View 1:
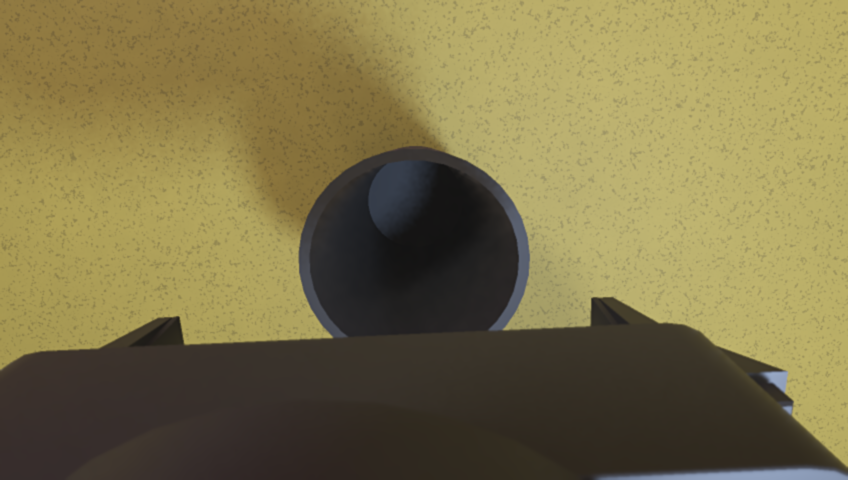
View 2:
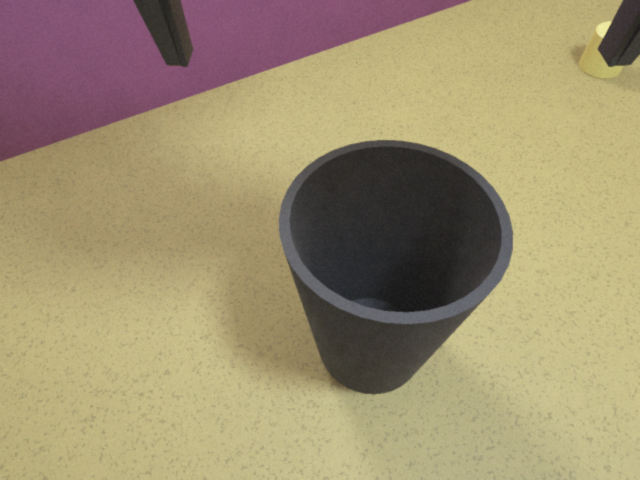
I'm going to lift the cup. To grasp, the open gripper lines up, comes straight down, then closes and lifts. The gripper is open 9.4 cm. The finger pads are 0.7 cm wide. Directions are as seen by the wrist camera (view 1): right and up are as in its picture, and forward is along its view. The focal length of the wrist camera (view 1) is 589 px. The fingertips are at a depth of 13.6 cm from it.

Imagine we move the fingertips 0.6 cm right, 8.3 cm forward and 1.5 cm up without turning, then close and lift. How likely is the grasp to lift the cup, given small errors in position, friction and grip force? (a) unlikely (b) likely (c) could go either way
b

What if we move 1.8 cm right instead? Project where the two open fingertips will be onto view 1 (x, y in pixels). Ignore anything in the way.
[259, 329] and [667, 311]

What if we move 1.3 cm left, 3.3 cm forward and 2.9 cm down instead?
[185, 411] and [512, 397]
